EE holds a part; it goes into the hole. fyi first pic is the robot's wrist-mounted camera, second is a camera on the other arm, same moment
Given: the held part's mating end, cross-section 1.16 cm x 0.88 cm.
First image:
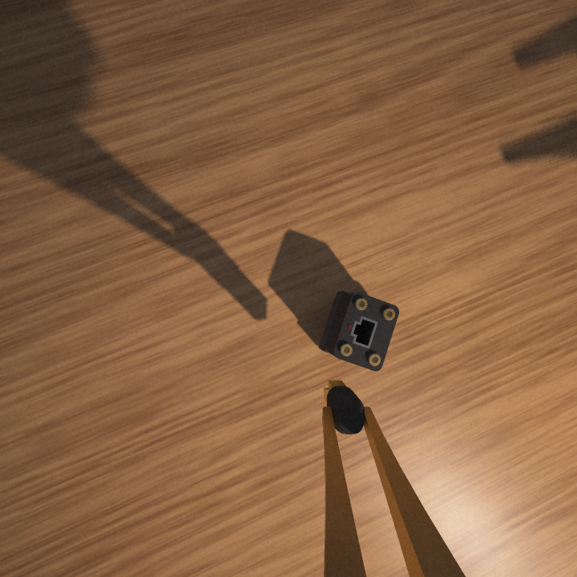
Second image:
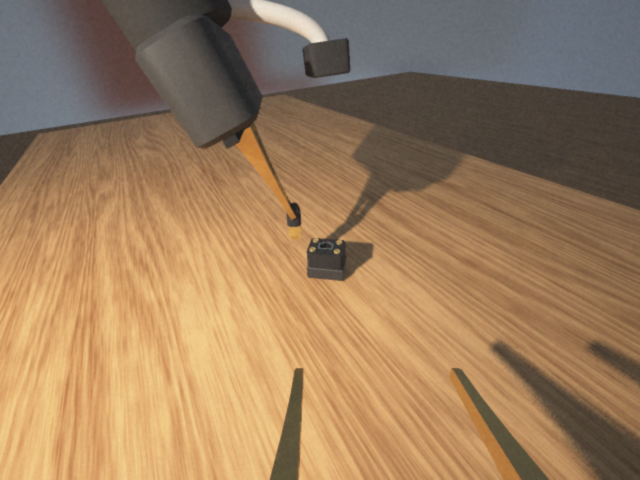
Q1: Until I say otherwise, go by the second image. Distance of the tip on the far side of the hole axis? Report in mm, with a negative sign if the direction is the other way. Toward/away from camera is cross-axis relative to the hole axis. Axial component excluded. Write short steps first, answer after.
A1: The second image: tip at [295, 237], hole at [325, 246]
The first image: tip at [335, 392], hole at [365, 332]
Let g be the gap along the axis, d the offset away from the second image's camera, and s the offset to the right in the second image
s ≈ -29.6 mm
In the second image it looks 9.8 mm out along the axis: 0.8 g + 0.59 d + 0.04 s = 9.8
In the first image it looks -7.0 mm out along the axis: 0.36 g - 0.92 d - 0.18 s = -7.0
Solving: g = 3.0 mm, d = 14.6 mm
Answer: 14.6
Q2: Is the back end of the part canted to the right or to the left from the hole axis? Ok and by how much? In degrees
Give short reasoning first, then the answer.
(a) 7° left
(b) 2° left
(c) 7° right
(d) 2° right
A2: Tip at [295, 237]
30 mm back along its center line: [293, 210]
If it were straight, that would be at [292, 211]
The difference has a component of 0.9 px to the right
At about 1.04 px/mm, that's 0.9 / 1.04 = 0.9 mm
Its back end leans asin(0.9 / 30) = 2° that way, so its tip points to the left
Answer: d
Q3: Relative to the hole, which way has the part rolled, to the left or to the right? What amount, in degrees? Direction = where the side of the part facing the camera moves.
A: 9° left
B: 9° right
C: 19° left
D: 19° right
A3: D
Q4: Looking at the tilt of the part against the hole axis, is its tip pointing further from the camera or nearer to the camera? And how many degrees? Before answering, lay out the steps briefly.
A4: If it were straight, the part would be seen about 55° from end-on
It's seen about 61° from end-on
Its back end leans 61 - 55 = 6° further from the camera, so its tip points nearer to the camera
Answer: Nearer, 6°
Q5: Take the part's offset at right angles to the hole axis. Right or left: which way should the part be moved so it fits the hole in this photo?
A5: right
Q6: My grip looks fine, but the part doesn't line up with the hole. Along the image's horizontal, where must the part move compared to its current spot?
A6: To the right of it.
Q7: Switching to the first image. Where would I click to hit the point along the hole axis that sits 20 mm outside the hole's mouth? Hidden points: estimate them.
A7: [381, 336]
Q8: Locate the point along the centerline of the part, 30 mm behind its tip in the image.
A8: [348, 414]
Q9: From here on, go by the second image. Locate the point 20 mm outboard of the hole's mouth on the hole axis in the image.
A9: [324, 229]
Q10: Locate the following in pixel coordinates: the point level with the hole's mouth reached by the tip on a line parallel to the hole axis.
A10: [295, 239]
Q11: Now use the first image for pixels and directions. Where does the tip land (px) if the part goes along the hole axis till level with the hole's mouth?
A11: [333, 390]
